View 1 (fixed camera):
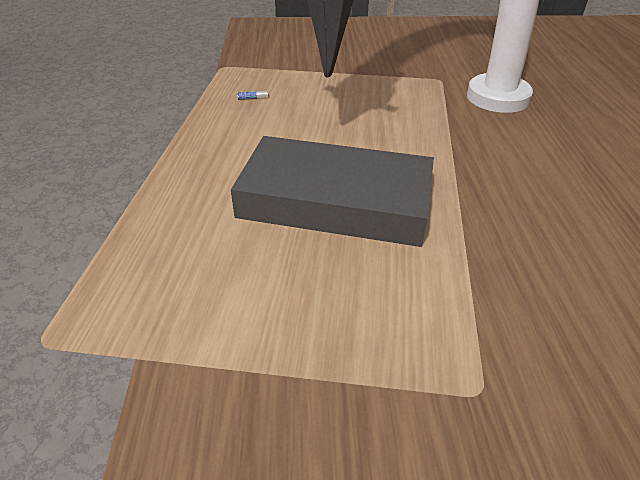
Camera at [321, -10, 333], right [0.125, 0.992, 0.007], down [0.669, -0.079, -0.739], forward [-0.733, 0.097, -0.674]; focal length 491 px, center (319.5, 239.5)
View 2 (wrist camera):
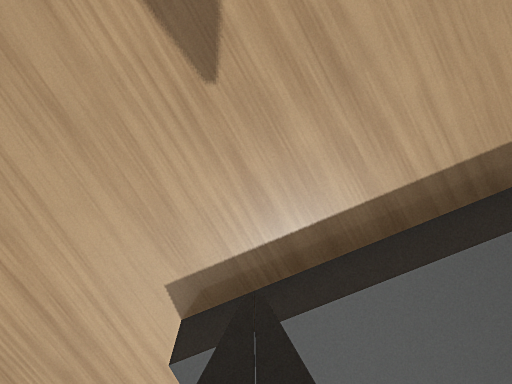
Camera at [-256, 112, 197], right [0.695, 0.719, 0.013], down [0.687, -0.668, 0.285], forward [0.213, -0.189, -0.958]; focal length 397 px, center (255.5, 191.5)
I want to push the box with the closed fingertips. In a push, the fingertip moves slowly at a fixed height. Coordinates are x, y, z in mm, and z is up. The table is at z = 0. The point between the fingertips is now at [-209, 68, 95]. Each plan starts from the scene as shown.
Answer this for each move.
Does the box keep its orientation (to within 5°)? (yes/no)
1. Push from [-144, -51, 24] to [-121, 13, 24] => yes
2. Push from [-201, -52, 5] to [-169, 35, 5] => no
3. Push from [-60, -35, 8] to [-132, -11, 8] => no
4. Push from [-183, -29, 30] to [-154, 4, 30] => yes
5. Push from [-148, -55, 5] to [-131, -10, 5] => yes
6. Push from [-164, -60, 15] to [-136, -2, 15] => yes
